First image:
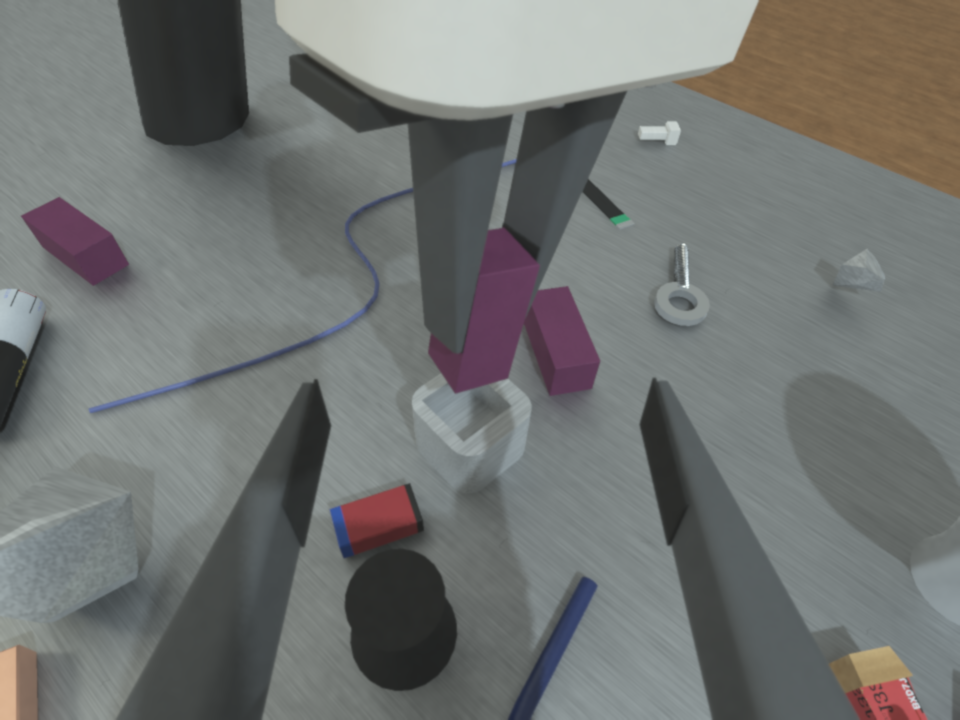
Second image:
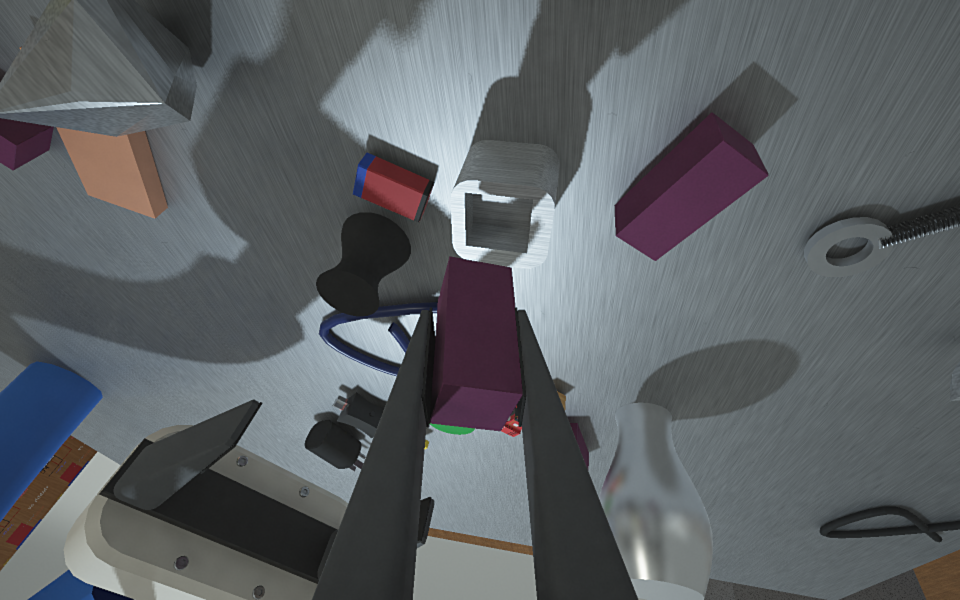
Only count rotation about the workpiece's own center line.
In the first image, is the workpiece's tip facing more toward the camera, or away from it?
Away

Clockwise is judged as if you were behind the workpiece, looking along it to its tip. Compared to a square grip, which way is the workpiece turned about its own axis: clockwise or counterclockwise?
Clockwise
